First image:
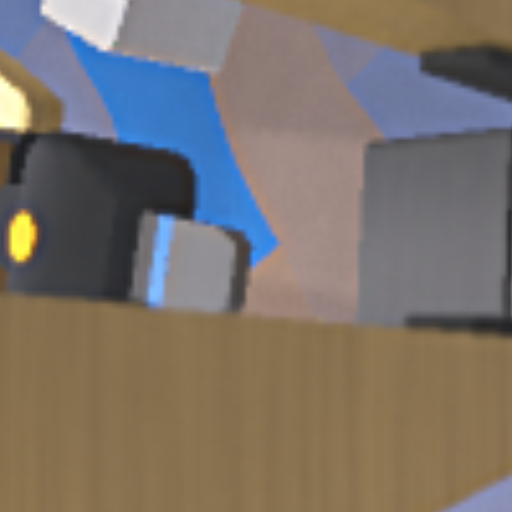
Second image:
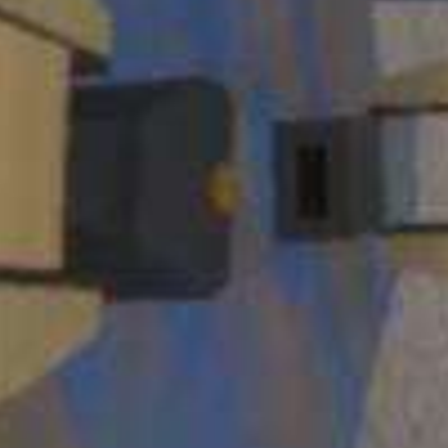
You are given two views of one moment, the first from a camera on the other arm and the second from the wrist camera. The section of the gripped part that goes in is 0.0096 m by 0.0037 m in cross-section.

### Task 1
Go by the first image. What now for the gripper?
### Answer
Tilt the gripped part's rear end 10° toward the bottom of the picture and 2° to the near side, pivoting on its tip. Move the gripped part 2 mm toward the top of the picture and 2 mm to the near side. Then slide it straight in.
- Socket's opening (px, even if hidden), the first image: (400,243)
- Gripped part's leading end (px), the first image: (239,277)
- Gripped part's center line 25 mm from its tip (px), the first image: (114,248)
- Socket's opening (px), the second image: (310,181)
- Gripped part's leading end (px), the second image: (230,211)
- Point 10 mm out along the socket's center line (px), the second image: (287,186)
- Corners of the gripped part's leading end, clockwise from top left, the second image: (222,186), (239,185), (238,237), (220,238)
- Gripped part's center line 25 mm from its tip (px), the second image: (145,193)
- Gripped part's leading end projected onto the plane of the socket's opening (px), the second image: (297,195)
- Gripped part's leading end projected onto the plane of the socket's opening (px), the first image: (413,265)

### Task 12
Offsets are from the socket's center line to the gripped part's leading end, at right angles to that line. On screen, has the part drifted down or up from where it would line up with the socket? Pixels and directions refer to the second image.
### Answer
Down

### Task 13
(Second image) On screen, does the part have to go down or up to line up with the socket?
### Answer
Up
